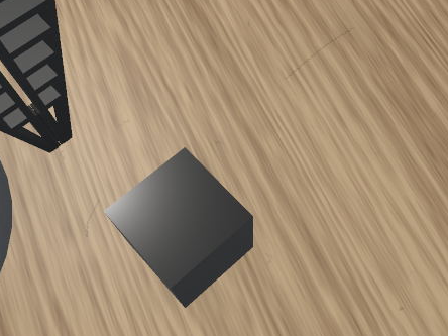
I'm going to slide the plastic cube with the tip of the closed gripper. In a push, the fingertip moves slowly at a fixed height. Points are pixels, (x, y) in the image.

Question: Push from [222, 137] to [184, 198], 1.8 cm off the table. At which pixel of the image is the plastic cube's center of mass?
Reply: [185, 230]

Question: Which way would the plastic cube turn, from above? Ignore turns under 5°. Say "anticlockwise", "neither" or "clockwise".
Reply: anticlockwise
